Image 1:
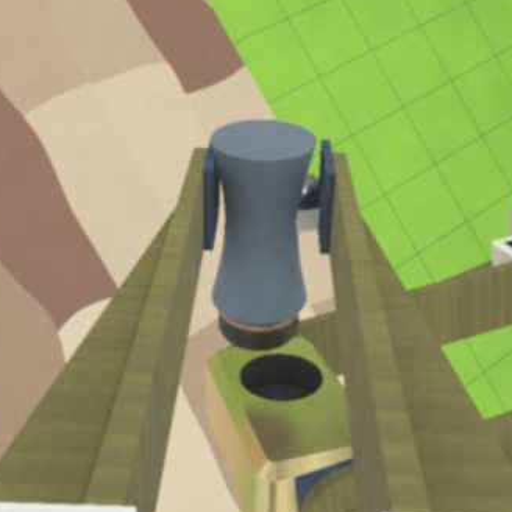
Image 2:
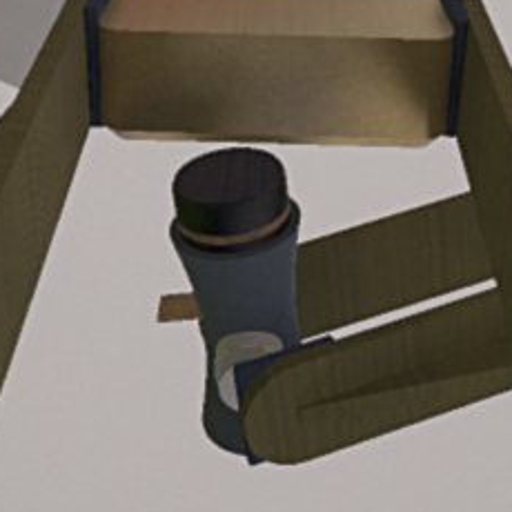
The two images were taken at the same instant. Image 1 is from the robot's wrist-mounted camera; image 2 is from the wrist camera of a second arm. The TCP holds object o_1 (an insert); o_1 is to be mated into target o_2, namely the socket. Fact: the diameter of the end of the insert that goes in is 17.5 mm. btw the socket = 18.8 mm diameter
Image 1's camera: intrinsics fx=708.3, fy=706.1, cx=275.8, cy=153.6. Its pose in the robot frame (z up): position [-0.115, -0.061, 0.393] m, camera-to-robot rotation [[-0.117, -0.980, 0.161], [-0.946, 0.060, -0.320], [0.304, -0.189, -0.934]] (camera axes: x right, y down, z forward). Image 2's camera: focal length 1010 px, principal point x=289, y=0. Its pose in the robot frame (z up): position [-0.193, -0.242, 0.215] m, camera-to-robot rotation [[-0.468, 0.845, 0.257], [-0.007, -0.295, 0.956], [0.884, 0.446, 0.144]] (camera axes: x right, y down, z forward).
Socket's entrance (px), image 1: x=281, y=376
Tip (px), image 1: x=258, y=326
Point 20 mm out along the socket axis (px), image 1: x=284, y=295
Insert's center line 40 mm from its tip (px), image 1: x=263, y=159
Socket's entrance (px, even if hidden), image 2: x=233, y=109
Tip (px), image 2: x=227, y=173
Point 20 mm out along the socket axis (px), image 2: x=231, y=234
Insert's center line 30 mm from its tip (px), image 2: x=252, y=337
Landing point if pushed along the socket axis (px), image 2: x=229, y=94
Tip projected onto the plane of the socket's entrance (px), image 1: x=257, y=377
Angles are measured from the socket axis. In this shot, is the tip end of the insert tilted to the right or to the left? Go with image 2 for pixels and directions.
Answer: It's tilted to the left.
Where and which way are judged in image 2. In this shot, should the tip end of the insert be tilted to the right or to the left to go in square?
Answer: It should be tilted to the right.
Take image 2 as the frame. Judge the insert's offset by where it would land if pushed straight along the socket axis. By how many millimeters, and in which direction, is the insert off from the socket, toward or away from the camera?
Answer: 5.4 mm away from the camera
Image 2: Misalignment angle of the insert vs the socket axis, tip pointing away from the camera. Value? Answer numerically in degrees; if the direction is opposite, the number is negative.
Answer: -2
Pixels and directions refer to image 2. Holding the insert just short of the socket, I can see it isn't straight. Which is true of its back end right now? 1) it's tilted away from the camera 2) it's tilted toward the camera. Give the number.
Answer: 1
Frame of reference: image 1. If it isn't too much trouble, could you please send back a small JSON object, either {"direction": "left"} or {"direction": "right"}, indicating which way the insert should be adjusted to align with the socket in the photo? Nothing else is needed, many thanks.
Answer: {"direction": "right"}
